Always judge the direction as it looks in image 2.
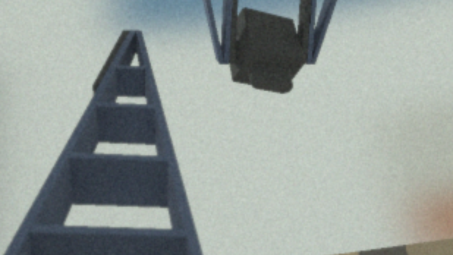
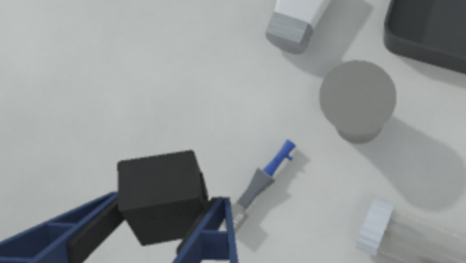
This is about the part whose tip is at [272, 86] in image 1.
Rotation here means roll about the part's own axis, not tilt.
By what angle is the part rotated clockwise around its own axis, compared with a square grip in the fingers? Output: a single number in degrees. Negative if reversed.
-16
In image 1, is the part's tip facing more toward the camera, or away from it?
toward
